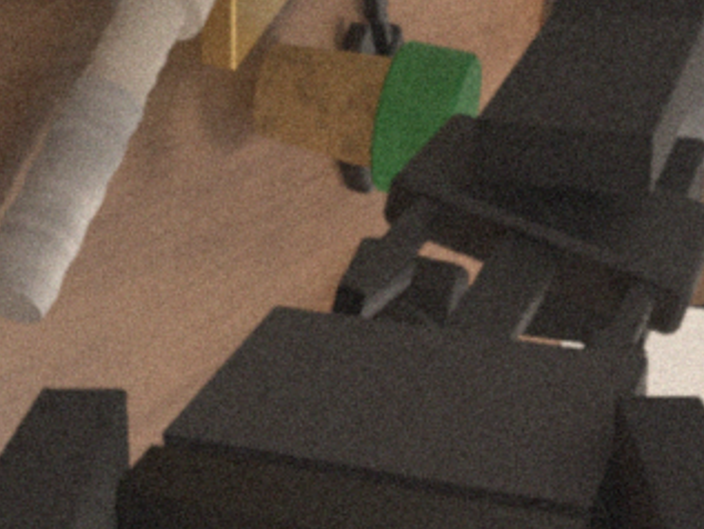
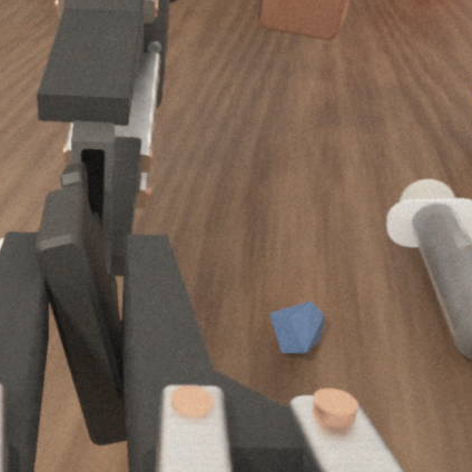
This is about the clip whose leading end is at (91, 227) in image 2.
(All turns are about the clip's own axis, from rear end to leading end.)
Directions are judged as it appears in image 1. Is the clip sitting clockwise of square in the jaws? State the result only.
Yes
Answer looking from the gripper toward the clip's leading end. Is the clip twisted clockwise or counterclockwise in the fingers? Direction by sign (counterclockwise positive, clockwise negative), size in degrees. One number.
+16
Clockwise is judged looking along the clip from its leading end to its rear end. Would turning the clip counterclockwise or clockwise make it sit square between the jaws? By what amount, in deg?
16° counterclockwise
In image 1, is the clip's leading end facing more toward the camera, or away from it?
Toward
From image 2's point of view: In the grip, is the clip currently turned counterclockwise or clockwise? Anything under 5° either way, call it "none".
Counterclockwise
